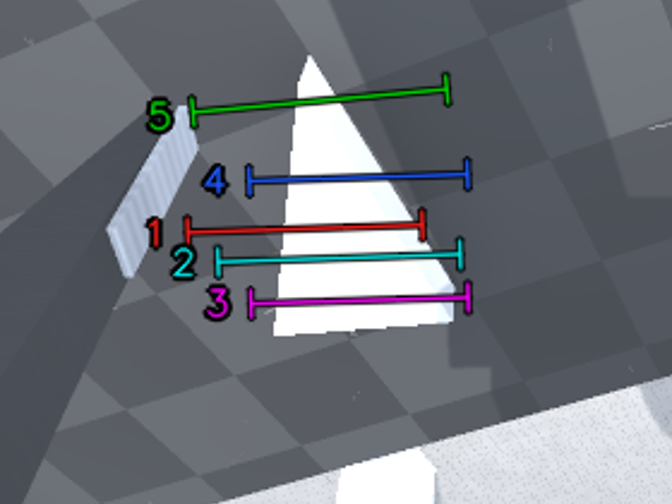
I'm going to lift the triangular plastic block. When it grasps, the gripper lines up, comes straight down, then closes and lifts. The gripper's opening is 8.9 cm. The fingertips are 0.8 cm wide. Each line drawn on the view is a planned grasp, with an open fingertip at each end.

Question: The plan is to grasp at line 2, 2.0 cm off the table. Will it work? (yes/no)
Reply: no
